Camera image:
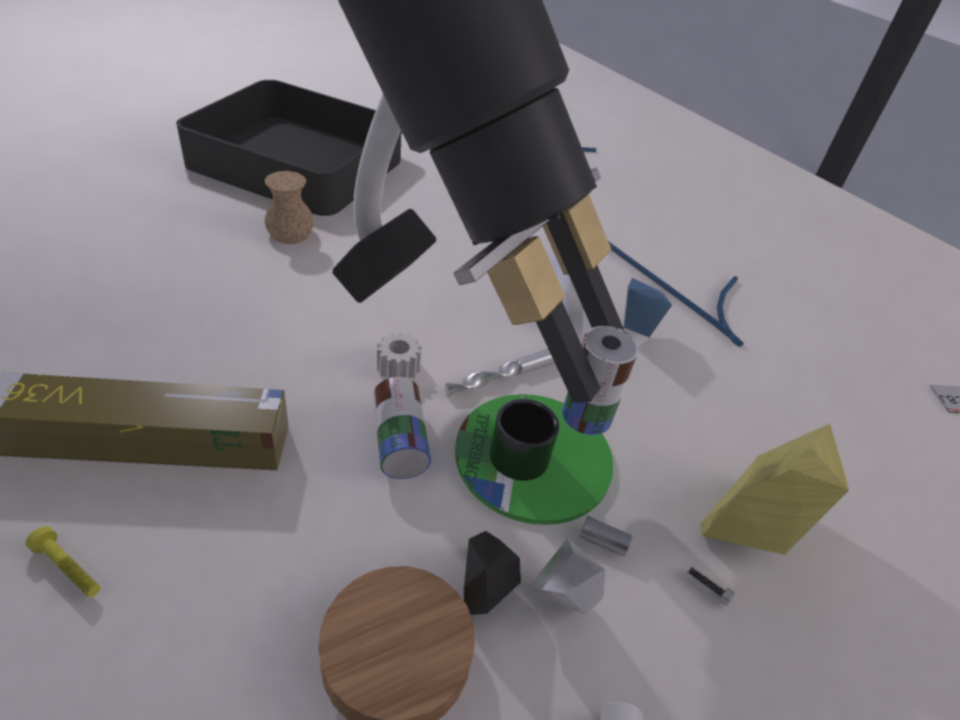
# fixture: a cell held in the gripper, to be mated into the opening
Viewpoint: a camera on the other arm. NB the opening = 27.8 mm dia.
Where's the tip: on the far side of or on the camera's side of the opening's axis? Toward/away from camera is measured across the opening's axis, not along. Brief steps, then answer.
Tip at [586, 416], opening at [528, 421]
Gap along the axis ≈ 6.0 mm
Pushed straight in, it lands at [584, 423]
Its miss has a component of 13.6 px away from the camera
Scale that way ≈ 1.41 px/mm
Offset = 13.6 / 1.41 = 9.6 mm
Answer: Far side
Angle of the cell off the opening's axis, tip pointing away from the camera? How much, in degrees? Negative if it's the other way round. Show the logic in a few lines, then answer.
If it were straight, the cell would be seen about 45° from end-on
It's seen about 45° from end-on
Its top leans 45 - 45 = 0°
Answer: 0
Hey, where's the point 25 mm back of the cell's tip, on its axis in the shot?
[598, 381]
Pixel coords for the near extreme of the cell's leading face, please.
[582, 434]
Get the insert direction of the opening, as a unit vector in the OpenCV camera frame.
[-0.11, 0.73, 0.68]
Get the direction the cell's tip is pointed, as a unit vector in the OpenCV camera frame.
[-0.11, 0.73, 0.68]
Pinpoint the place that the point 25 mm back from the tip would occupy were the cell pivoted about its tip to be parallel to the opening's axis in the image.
[598, 381]
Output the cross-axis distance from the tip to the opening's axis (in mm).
29.5
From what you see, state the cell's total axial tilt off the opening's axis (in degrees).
0
